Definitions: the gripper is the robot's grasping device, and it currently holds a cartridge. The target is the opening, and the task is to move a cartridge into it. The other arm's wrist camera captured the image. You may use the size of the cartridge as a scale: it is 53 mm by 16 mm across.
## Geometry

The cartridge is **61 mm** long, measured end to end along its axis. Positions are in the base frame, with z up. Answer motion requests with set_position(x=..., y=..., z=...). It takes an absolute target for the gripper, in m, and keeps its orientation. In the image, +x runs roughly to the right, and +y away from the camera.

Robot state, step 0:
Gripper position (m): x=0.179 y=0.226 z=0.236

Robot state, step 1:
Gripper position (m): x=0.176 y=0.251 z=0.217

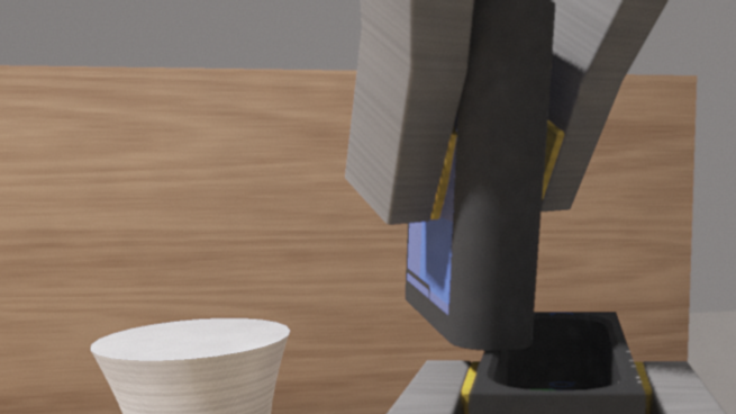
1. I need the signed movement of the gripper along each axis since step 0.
x=-0.003 y=0.025 z=-0.019

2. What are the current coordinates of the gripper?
x=0.176 y=0.251 z=0.217
